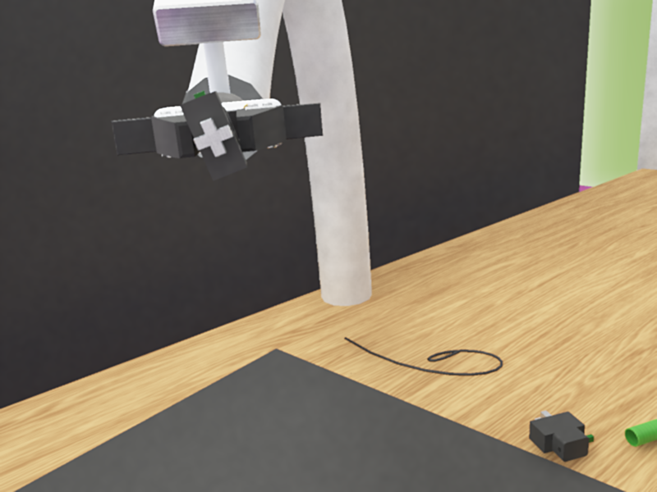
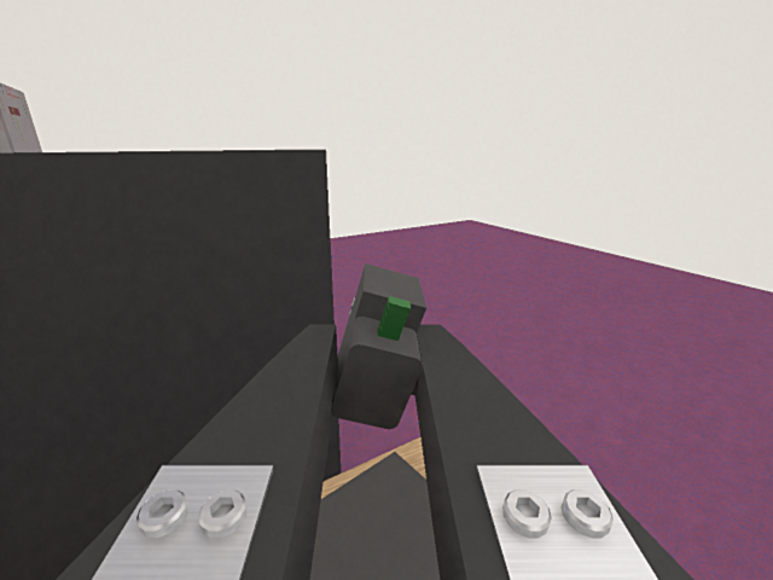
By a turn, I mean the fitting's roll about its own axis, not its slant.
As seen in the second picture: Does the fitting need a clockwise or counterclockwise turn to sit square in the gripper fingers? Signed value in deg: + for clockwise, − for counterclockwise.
-16
